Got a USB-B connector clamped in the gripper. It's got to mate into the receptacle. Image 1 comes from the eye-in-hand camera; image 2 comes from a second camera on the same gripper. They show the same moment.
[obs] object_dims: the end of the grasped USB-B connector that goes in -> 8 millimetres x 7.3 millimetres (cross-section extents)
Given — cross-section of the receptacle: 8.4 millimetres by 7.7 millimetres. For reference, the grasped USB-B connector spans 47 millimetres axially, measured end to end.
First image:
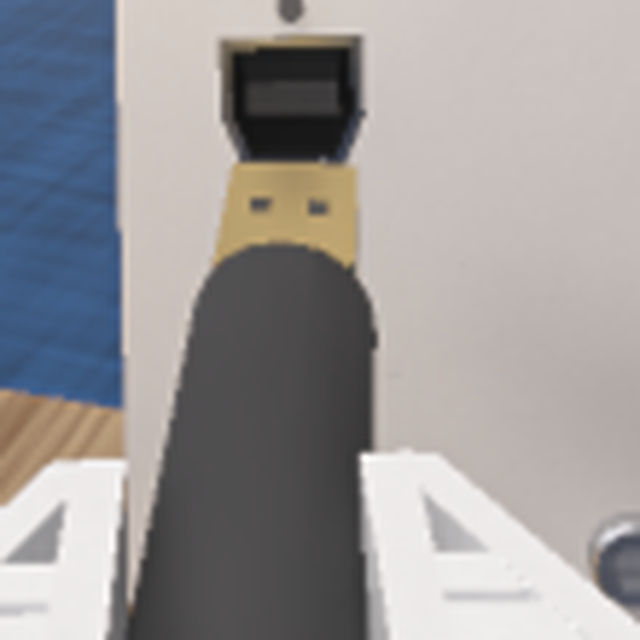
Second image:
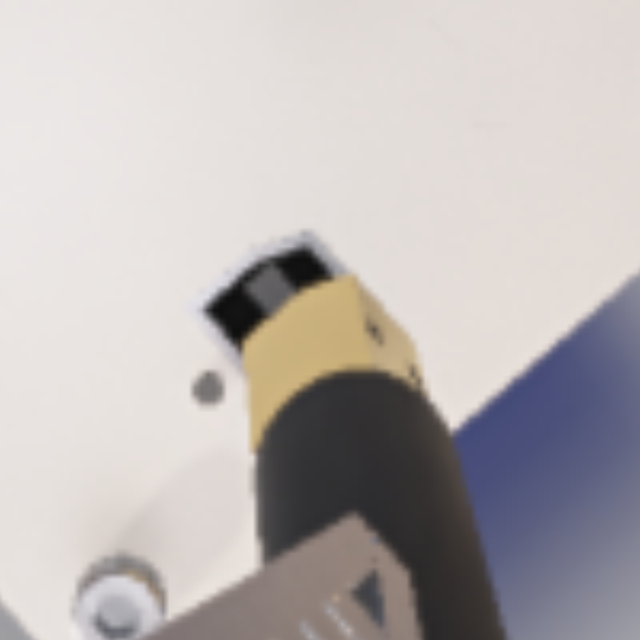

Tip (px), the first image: [296, 218]
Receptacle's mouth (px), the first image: [292, 103]
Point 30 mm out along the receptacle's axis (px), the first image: [301, 337]
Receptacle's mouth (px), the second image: [290, 318]
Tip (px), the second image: [335, 347]
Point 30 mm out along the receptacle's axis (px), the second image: [281, 601]
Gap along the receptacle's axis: 9.2 mm
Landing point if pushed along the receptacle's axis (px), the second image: [334, 280]
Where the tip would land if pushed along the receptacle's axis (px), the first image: [294, 155]
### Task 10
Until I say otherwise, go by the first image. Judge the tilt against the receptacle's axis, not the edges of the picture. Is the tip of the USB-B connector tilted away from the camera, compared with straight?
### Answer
No
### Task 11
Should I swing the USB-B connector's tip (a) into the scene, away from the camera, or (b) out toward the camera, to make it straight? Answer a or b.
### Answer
a
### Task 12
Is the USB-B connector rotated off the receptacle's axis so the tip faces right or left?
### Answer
Right
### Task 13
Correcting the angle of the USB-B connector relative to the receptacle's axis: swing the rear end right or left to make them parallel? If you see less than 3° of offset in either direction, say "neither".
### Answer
Right
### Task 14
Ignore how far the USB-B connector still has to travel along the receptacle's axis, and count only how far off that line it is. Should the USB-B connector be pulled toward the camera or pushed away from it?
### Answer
pulled
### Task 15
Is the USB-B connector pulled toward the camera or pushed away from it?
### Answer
pushed
